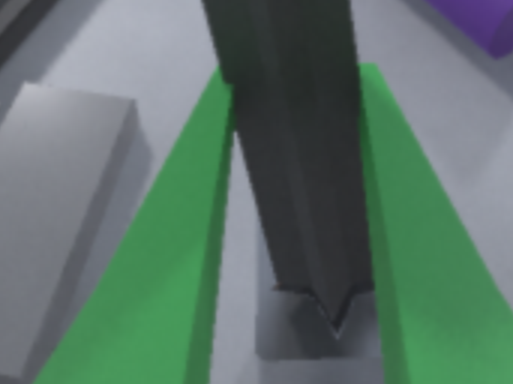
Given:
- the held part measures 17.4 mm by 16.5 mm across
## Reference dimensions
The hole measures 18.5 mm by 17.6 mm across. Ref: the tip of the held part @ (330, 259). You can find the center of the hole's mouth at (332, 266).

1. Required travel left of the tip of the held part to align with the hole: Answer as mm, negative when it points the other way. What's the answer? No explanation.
-0.4

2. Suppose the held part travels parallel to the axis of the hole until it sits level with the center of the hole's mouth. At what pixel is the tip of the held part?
(330, 273)

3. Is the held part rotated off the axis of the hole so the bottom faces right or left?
right

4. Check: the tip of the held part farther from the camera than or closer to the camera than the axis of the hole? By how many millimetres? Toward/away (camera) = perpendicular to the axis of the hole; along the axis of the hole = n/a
1.1 mm closer

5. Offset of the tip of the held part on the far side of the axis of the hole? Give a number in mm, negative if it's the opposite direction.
-1.1

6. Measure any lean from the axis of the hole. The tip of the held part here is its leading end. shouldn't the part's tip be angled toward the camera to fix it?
no

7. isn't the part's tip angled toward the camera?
yes

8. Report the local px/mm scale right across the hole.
6.2

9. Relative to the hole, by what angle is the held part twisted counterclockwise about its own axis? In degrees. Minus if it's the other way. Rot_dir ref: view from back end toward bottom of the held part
-2

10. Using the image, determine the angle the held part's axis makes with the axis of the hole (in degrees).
8
